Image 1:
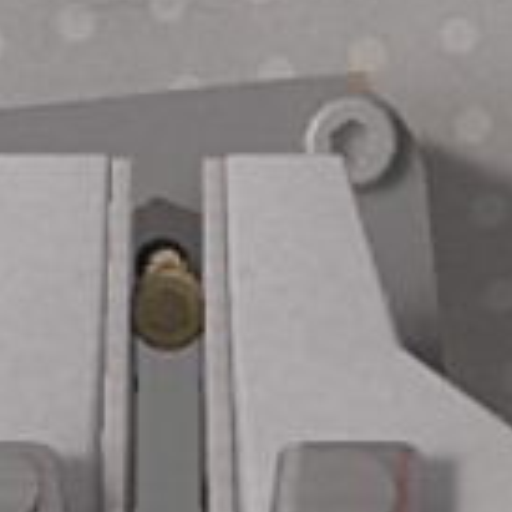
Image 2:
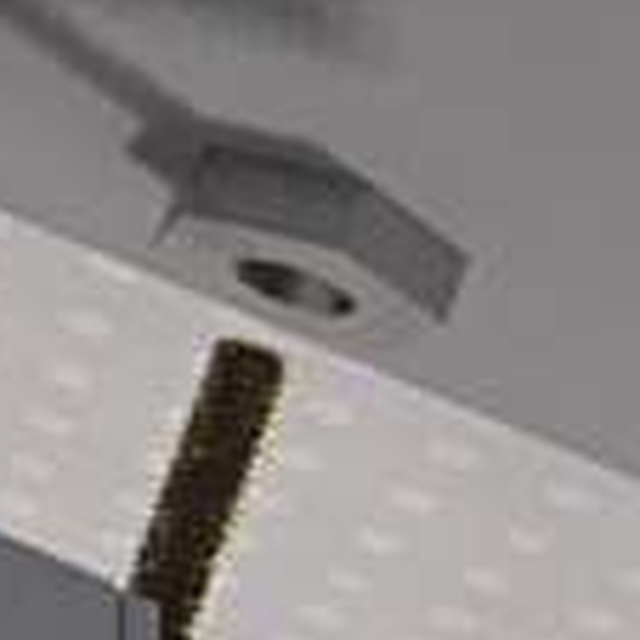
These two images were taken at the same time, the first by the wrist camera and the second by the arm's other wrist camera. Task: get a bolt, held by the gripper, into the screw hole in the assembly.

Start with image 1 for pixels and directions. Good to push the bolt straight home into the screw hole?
Yes. It's lined up and straight, so slide it straight in.
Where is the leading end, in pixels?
(168, 270)
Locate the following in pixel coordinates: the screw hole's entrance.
(162, 265)
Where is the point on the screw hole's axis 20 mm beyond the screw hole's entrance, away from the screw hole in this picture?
(160, 292)
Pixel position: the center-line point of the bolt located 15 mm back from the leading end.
(168, 289)
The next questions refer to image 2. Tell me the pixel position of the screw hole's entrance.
(294, 288)
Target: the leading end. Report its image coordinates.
(256, 354)
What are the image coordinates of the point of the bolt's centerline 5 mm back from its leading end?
(202, 496)
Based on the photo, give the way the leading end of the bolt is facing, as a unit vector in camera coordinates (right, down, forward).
[0.35, -0.93, 0.10]
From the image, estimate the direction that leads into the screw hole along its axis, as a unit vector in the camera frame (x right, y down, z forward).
[0.35, -0.93, 0.11]
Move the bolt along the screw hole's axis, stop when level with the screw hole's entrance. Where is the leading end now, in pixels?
(283, 281)
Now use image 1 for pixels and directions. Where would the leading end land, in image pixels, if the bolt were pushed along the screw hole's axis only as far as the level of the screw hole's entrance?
(168, 267)
